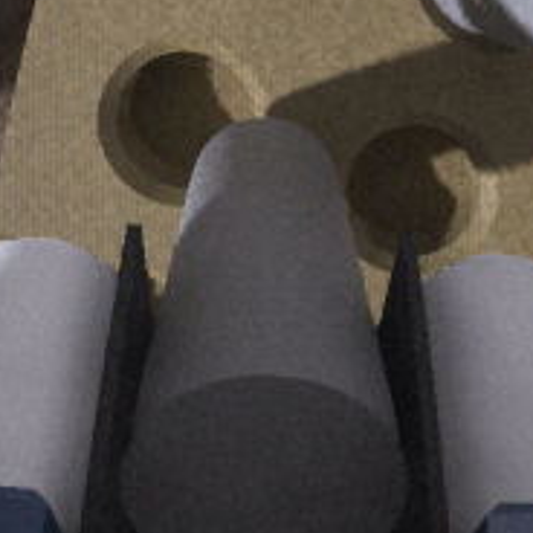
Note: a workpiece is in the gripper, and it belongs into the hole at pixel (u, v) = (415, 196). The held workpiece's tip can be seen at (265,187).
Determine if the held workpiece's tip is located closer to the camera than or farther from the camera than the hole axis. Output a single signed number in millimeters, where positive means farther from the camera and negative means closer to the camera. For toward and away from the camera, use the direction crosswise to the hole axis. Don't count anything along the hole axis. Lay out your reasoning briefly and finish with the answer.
Tip at (265,187), hole at (415,196)
Gap along the axis ≈ 4.6 mm
Pushed straight in, it lands at (266,177)
Its miss has a component of 52.0 px closer to the camera
Scale that way ≈ 8.02 px/mm
Offset = 52.0 / 8.02 = 6.5 mm
So: -6.5

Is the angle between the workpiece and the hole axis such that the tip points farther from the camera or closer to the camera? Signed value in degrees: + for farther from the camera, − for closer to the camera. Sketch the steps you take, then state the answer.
If it were straight, the workpiece would be seen about 15° from end-on
It's seen about 20° from end-on
Its back end leans 20 - 15 = 5° farther from the camera, so its tip points closer to the camera
So: -5

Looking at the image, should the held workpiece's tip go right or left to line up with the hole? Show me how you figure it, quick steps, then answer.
Tip at (265,187), hole at (415,196)
Gap along the axis ≈ 4.6 mm
Pushed straight in, it lands at (266,177)
Its miss has a component of 142.0 px left
Scale that way ≈ 8.31 px/mm
Offset = 142.0 / 8.31 = 17.1 mm
So: Right
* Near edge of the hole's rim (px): (402,129)
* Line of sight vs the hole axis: 18 degrees
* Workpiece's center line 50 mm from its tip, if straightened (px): (238,423)
